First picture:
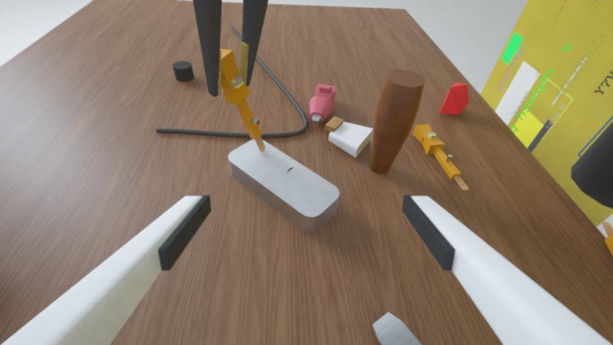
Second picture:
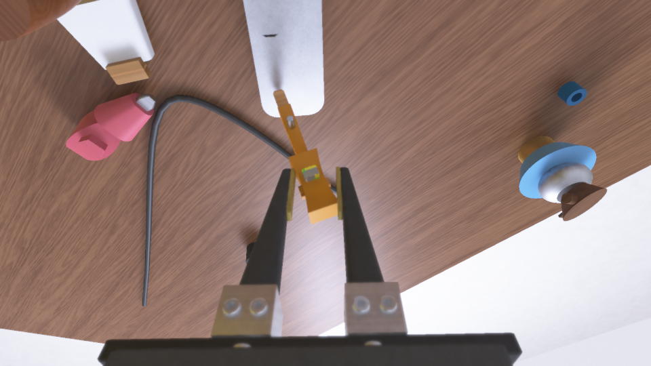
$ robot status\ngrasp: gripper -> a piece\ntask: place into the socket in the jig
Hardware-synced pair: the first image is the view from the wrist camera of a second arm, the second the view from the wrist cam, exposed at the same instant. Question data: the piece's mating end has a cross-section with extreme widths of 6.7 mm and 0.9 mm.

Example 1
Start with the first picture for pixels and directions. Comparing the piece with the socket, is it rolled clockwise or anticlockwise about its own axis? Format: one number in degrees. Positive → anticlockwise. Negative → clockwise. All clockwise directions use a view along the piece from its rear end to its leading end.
6
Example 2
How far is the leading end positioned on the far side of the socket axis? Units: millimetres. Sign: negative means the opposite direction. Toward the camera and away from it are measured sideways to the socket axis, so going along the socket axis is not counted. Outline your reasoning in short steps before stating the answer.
The first picture: leading end at x=263, y=150, socket at x=290, y=169
The second picture: leading end at x=277, y=90, socket at x=269, y=36
Let g be the gap along the axis, d the offset away from the first picture's camera, and s the offset to the right in the first picture
s ≈ -22.1 mm
In the first picture it looks 15.0 mm out along the axis: 0.72 g + 0.69 d + 0.04 s = 15.0
In the second picture it looks 4.3 mm across the axis (right is positive): -0.6 d - 0.8 s = 4.3
Solving: g = 0.7 mm, d = 22.3 mm
So: 22.3
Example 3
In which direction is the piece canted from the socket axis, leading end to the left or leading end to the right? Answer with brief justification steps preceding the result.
Leading end at x=263, y=150
50 mm back along its center line: x=240, y=102
If it were straight, that would be at x=260, y=99
The difference has a component of 19.6 px to the left
At about 1.37 px/mm, that's 19.6 / 1.37 = 14.3 mm
Its rear end leans asin(14.3 / 50) = 17° that way, so its leading end points to the right
So: right
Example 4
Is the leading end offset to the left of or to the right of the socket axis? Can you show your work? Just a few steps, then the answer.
Leading end at x=263, y=150, socket at x=290, y=169
Gap along the axis ≈ 0.5 mm
Pushed straight in, it lands at x=263, y=151
Its miss has a component of 26.6 px to the left
Scale that way ≈ 1.2 px/mm
Offset = 26.6 / 1.2 = 22.2 mm
So: left
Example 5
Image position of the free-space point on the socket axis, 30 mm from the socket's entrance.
x=291, y=140
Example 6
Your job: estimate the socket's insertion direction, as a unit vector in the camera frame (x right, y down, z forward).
[-0.05, 0.70, 0.71]
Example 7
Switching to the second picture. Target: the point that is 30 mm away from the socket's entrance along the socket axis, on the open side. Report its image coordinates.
x=269, y=62
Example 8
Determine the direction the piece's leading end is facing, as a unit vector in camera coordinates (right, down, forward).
[-0.33, -0.80, 0.51]
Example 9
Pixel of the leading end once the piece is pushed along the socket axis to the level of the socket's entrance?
x=277, y=89
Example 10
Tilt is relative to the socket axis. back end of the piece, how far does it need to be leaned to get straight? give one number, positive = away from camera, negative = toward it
-10°
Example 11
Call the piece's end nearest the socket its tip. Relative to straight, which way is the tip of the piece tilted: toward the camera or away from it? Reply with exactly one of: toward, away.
toward
